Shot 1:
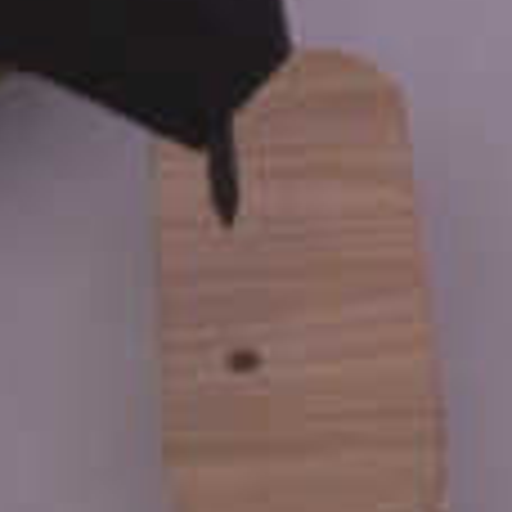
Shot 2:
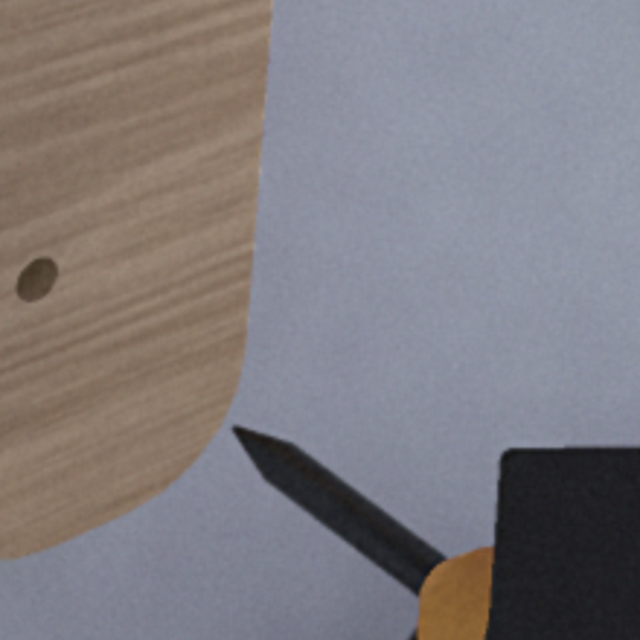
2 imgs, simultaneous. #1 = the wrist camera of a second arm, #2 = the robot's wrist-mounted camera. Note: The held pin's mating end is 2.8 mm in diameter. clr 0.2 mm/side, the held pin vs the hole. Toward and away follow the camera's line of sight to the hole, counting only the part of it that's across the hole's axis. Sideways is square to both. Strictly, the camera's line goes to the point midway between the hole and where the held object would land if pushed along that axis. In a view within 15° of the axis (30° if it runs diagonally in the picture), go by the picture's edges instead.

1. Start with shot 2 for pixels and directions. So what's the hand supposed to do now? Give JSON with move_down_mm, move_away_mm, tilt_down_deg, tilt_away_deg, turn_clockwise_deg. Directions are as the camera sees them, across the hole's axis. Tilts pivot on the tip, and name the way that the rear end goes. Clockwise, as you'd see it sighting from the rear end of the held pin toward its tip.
{"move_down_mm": 0.0, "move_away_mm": 0.0, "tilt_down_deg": 0, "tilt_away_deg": 0, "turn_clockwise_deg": 0}
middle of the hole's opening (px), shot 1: (242, 361)
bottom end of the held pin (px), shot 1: (228, 229)
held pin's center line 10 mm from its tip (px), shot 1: (220, 152)
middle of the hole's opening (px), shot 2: (37, 279)
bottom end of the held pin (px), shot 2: (233, 427)
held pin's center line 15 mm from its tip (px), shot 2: (409, 560)
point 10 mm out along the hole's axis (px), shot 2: (140, 357)
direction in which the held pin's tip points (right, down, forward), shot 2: [-0.73, -0.49, 0.47]
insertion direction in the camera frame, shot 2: [-0.73, -0.49, 0.47]
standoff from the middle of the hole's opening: 19 mm
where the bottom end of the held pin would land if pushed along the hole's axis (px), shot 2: (37, 279)
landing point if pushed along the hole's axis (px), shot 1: (242, 361)
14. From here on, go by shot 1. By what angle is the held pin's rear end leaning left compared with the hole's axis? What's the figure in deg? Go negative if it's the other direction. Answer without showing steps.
0
